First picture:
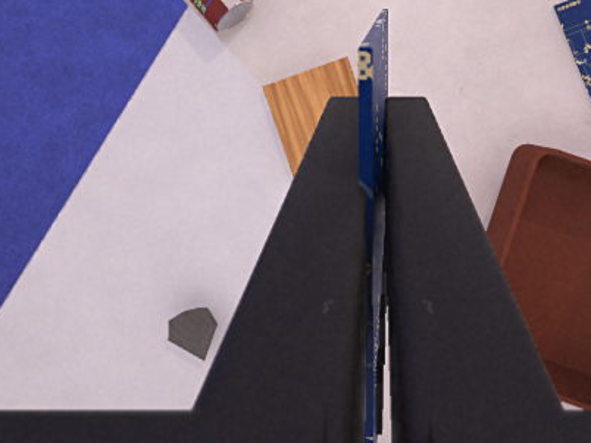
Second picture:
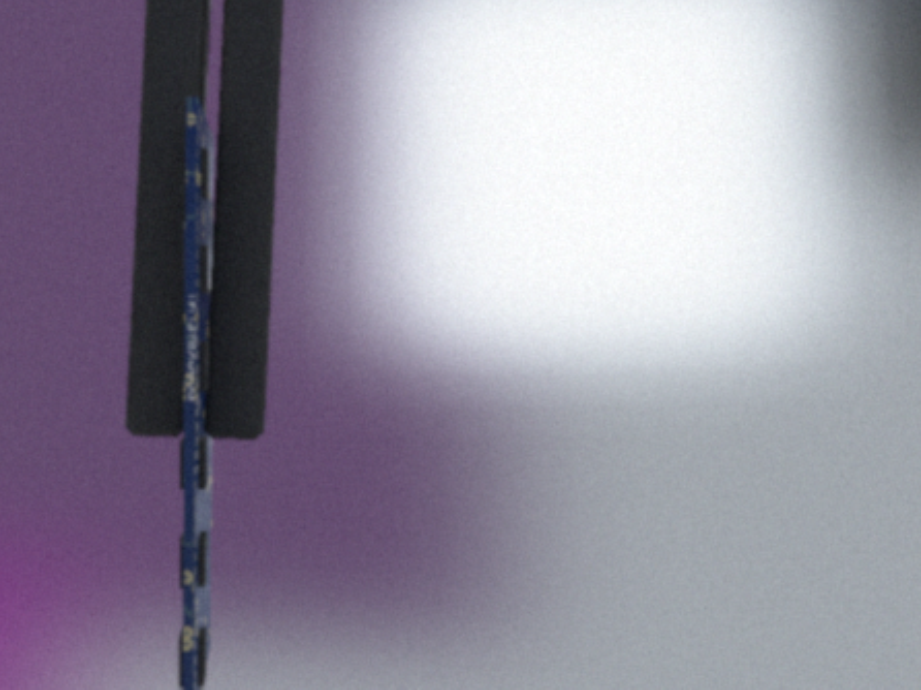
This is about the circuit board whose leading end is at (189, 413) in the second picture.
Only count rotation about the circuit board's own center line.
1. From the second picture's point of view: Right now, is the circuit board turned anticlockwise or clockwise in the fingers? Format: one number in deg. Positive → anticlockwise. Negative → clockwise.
+2

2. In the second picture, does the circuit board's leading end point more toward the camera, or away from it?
toward

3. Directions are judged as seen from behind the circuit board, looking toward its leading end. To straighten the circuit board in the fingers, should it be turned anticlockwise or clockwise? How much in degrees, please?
anticlockwise, 2°

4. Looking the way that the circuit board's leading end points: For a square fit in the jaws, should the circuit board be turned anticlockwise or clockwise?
anticlockwise
